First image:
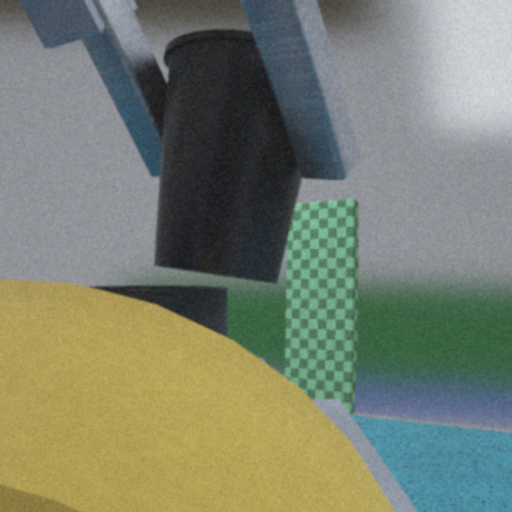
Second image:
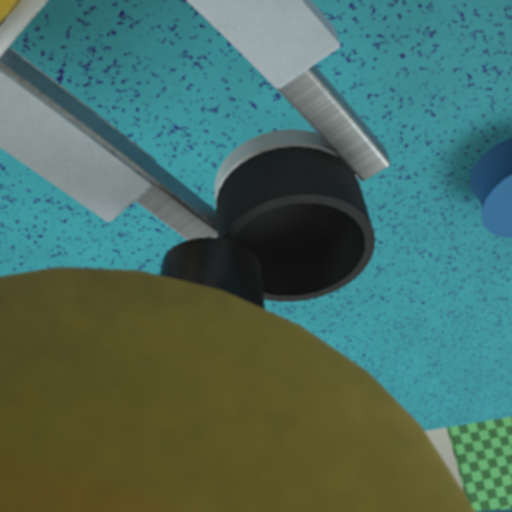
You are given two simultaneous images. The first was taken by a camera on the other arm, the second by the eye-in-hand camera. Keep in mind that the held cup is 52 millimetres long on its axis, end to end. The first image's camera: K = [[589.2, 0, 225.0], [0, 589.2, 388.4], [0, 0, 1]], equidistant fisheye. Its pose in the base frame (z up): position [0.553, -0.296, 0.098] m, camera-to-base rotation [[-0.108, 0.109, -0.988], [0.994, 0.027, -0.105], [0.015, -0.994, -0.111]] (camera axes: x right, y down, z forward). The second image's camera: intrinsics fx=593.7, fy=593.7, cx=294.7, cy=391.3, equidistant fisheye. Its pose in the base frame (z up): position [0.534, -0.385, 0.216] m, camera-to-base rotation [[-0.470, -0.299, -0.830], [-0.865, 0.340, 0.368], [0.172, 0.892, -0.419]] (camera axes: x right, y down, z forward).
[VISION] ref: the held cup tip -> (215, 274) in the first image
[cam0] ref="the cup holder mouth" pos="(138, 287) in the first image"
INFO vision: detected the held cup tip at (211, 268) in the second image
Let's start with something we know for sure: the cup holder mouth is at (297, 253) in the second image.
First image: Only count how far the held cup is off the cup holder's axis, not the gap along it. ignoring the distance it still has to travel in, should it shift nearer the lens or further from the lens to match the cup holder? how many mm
further from the lens, 17.5 mm
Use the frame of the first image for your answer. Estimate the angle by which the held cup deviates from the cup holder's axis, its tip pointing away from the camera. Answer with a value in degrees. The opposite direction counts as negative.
0
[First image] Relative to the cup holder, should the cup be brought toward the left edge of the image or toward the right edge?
It should be brought toward the left edge.
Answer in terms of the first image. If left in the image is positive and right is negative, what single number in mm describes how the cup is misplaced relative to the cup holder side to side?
-19.0 mm
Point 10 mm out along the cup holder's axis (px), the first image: (138, 249)
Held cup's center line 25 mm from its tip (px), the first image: (231, 170)
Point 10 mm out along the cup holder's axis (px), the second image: (302, 278)
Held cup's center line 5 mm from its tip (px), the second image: (210, 282)
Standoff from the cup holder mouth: 3.4 mm
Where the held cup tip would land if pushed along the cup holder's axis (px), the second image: (210, 259)
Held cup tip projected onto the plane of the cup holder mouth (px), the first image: (215, 289)
